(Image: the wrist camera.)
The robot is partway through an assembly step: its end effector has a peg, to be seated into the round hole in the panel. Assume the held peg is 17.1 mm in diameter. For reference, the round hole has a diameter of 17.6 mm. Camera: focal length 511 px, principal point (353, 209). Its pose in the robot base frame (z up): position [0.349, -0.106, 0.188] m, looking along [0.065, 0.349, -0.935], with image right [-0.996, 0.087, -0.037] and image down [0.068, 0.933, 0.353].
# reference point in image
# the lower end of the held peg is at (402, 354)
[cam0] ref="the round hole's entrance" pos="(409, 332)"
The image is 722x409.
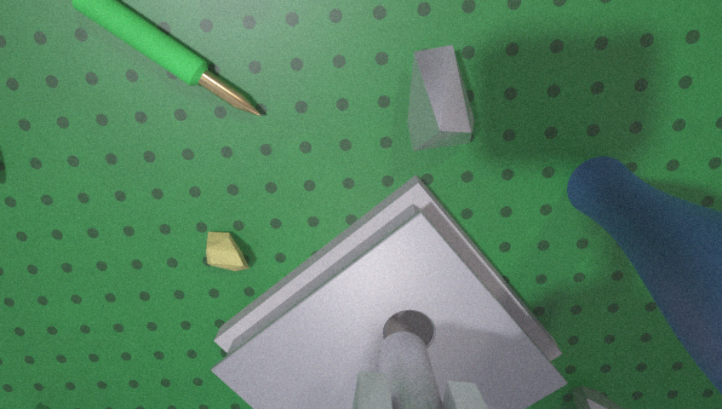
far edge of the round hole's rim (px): (411, 353)
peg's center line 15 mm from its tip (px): (407, 377)
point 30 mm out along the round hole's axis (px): (415, 389)
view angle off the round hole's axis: 34 degrees
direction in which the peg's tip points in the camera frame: [0.00, -0.22, 0.98]
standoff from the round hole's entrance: 10.4 mm
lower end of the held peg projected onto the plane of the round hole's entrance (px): (401, 336)
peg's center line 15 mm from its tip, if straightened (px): (405, 383)
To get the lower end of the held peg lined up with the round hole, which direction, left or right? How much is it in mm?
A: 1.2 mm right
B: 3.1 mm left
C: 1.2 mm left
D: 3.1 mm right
D
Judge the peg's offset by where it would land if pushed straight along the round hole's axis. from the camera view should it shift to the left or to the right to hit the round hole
to the right
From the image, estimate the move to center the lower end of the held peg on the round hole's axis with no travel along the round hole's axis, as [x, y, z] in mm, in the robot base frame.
[-3.1, -1.5, 0.0]
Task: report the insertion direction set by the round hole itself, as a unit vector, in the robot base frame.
[0.00, 0.00, -1.00]
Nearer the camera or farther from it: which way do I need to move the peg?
Nearer the camera.
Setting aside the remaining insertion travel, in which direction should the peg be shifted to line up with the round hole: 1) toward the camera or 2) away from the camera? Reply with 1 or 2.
1
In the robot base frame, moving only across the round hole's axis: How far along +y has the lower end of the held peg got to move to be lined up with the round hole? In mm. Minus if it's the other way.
-1.5
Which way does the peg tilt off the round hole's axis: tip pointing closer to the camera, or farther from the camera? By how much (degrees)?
8 degrees farther
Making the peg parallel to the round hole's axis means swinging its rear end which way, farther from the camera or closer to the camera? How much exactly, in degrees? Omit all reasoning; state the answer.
8 degrees farther
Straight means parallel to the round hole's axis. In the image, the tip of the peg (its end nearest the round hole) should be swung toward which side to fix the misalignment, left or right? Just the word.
right
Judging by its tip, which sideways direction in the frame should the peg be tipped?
Right
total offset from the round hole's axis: 3.4 mm
